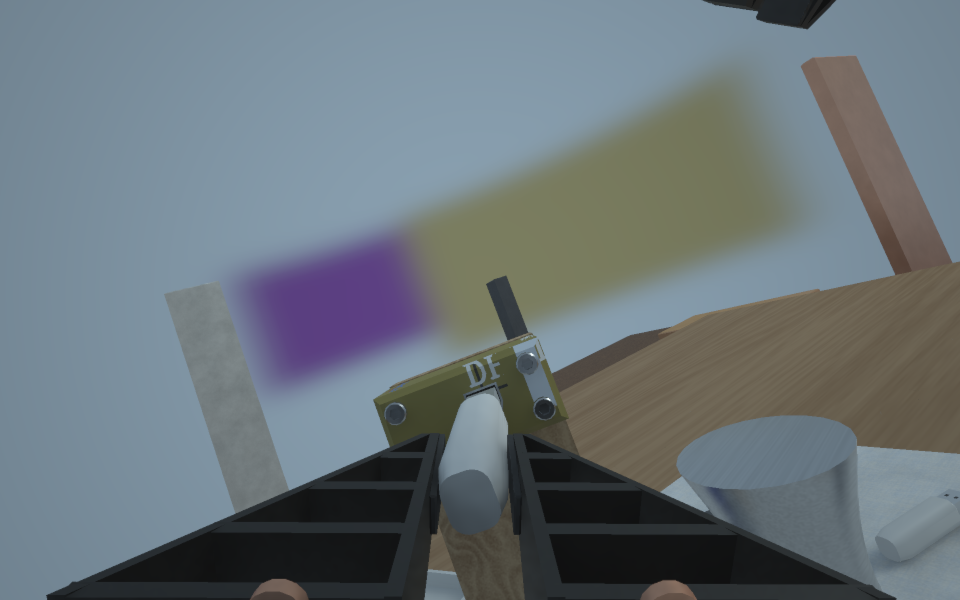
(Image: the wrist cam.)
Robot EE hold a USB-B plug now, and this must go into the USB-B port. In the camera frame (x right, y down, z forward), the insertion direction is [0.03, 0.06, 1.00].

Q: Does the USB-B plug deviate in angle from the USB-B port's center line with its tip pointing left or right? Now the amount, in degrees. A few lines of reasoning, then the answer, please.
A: Tip at (485, 404)
50 mm back along its center line: (470, 501)
If it were straight, that would be at (478, 464)
The difference has a component of 8.3 px left
At about 6.31 px/mm, that's 8.3 / 6.31 = 1.3 mm
Its tail end leans asin(1.3 / 50) = 1° that way, so its tip points right
Answer: right, 1°

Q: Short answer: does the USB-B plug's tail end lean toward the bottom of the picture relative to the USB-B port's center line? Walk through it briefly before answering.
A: Tip at (485, 404)
50 mm back along its center line: (470, 501)
If it were straight, that would be at (478, 464)
The difference has a component of 38.2 px toward the bottom of the picture
At about 6.48 px/mm, that's 38.2 / 6.48 = 5.9 mm
Its tail end leans asin(5.9 / 50) = 7° that way, so its tip points toward the top of the picture
Answer: yes

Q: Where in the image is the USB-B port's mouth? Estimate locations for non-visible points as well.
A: (485, 403)

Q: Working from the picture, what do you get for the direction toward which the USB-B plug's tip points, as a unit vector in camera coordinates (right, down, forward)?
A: [0.06, -0.05, 1.00]

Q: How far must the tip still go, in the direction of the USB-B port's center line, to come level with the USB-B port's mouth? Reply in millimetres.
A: Hard to tell from nearly end-on: roughly 0 to 13 mm. A side view would settle it.

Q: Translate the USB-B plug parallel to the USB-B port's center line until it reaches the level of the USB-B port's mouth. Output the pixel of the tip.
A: (485, 403)

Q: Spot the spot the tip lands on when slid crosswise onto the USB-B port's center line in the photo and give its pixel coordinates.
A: (485, 404)
